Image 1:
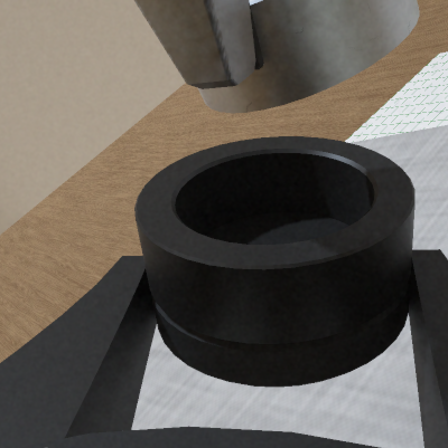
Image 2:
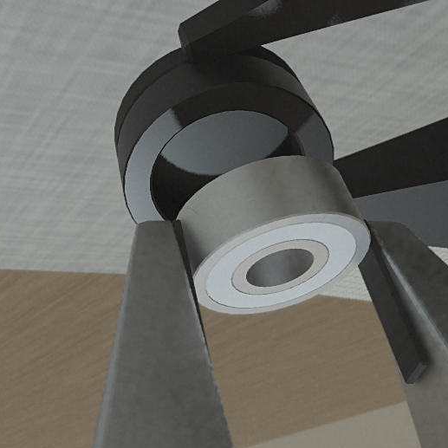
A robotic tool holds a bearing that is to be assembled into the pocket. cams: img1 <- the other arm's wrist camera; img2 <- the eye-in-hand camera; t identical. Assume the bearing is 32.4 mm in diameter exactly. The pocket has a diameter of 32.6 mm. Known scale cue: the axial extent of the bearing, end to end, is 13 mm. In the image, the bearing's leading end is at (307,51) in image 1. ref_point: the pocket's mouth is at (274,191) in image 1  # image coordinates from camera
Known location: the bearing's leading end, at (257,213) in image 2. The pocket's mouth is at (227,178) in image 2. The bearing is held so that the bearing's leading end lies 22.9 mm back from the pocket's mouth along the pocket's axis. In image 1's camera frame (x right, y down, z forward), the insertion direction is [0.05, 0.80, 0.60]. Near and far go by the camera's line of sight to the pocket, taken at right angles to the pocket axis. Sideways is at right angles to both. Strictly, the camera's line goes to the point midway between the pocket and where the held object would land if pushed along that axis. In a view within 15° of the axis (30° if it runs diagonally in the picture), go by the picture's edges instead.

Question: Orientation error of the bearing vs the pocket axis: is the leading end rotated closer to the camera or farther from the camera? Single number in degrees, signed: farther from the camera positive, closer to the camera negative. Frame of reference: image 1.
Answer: 2

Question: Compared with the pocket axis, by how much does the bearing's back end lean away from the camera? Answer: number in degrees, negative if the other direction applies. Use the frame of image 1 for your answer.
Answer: -2

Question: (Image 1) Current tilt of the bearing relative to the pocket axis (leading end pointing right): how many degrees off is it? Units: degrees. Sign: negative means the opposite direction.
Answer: 19

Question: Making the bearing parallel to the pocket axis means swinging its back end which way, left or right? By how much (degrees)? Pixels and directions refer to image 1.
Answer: Right, 19°

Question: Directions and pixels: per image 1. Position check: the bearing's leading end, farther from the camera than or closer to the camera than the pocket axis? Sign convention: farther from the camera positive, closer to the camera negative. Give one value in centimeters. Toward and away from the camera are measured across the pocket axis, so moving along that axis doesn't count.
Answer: -0.27

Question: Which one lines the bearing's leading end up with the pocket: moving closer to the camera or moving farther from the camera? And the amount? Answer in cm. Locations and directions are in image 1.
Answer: Farther, 0.27 cm
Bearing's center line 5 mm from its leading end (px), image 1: (294,17)
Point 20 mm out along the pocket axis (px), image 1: (265,68)
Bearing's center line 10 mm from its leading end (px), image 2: (274,256)
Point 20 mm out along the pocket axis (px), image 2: (247,232)
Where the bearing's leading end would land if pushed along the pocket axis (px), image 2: (232,151)
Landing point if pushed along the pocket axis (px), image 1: (312,196)

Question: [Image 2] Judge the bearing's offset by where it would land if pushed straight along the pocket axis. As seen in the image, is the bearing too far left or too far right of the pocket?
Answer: Too far right

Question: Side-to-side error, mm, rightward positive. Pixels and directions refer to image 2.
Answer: 3.0 mm
